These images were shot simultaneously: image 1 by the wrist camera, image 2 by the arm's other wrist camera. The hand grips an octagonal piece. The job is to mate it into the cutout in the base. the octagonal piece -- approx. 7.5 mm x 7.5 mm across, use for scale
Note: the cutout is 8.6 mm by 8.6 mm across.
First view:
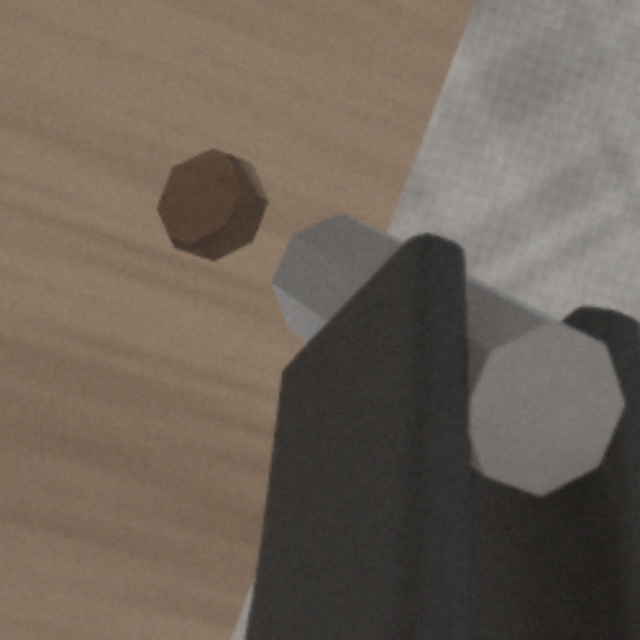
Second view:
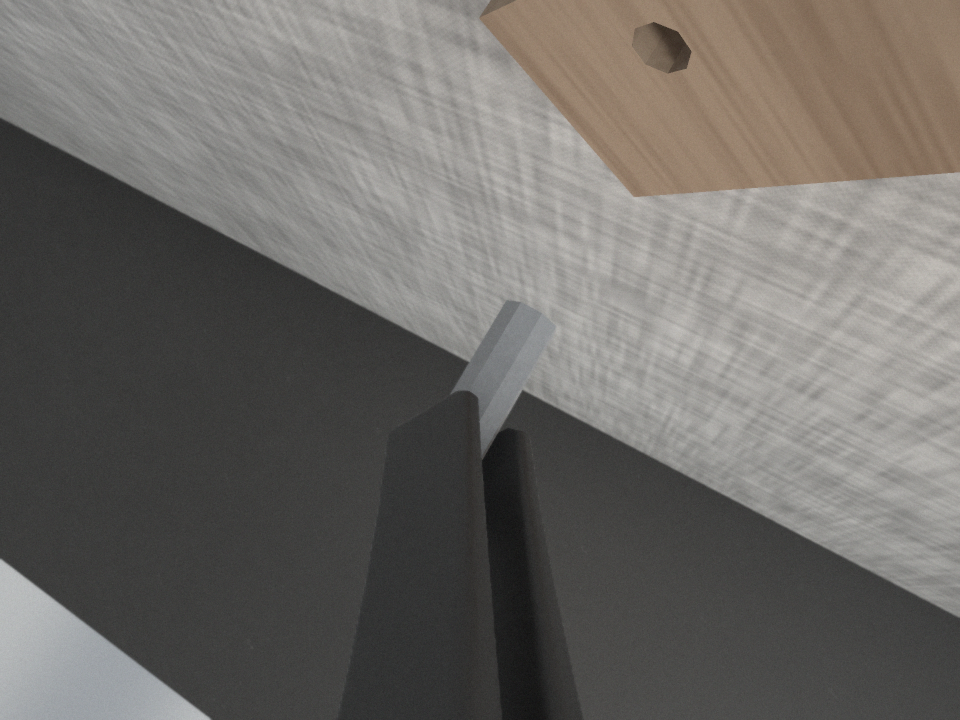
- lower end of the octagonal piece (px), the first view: [336, 280]
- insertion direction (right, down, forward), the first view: [-0.41, -0.14, 0.90]
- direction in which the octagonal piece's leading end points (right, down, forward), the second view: [0.50, -0.84, 0.20]
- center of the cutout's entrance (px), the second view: [660, 48]
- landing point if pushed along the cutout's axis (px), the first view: [165, 174]
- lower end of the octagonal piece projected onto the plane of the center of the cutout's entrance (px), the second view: [672, 74]

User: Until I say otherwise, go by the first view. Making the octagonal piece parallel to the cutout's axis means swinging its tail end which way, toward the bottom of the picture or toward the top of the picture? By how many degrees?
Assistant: 0 degrees
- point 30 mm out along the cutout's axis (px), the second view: [559, 219]

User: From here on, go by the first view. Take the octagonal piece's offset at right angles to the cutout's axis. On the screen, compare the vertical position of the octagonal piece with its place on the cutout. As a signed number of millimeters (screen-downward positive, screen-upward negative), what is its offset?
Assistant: -2.8 mm

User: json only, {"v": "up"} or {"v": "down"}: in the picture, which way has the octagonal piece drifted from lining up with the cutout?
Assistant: {"v": "up"}
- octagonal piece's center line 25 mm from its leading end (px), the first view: [507, 386]
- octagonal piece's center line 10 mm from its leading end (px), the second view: [494, 379]
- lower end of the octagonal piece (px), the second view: [530, 316]

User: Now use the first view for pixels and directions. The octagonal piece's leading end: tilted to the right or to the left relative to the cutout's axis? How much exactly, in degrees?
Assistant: 0 degrees
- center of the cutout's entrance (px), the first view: [213, 205]

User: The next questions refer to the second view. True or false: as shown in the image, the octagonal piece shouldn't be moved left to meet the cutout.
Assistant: False
